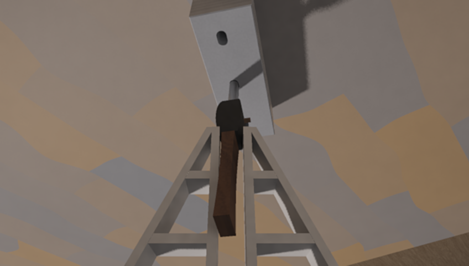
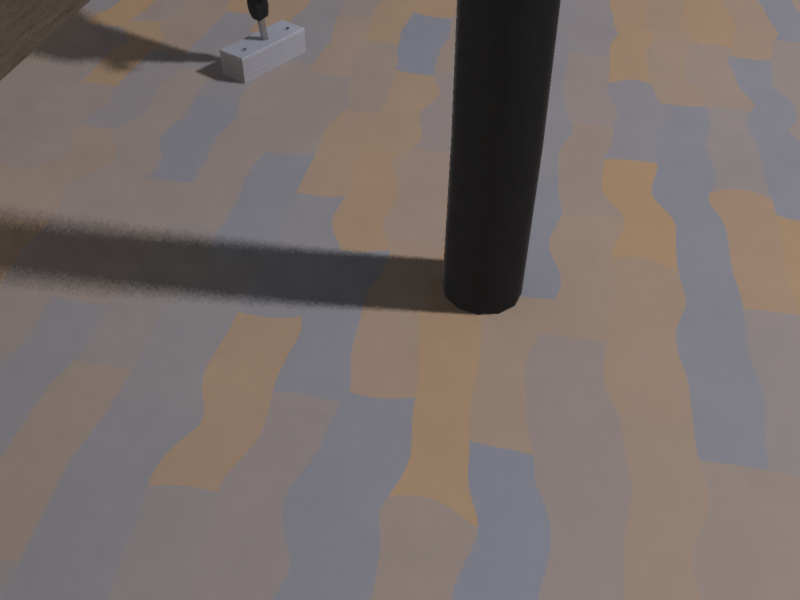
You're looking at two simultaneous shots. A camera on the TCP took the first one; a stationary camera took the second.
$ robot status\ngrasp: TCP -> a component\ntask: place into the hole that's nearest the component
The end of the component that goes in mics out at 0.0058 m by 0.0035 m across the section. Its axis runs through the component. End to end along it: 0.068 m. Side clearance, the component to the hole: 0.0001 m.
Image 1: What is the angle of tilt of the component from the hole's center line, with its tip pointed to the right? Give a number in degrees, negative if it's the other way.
1
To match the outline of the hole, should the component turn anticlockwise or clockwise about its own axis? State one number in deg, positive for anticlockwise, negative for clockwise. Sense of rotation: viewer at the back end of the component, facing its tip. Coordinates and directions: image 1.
1
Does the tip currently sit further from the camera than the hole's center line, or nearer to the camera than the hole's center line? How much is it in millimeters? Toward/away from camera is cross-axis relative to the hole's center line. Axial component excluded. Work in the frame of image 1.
0.0 mm
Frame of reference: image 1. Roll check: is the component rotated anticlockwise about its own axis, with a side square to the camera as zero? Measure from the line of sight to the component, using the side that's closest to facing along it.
yes
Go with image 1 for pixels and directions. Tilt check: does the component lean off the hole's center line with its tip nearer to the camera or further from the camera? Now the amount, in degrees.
further, 7°
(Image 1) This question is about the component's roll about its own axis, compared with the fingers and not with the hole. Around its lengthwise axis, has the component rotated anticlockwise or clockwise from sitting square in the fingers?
anticlockwise
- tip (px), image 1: (234, 86)
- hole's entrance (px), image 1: (234, 85)
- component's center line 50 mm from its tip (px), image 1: (228, 173)
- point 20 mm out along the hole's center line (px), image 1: (234, 119)
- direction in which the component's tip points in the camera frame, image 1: [0.04, -0.60, 0.80]
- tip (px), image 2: (264, 38)
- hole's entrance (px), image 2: (264, 38)
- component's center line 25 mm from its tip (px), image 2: (258, 6)
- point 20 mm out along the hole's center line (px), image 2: (262, 11)
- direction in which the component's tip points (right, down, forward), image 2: [0.07, 0.66, 0.75]
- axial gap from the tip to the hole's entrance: 0.5 mm
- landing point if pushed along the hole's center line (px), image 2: (264, 38)
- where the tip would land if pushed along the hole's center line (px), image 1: (234, 85)
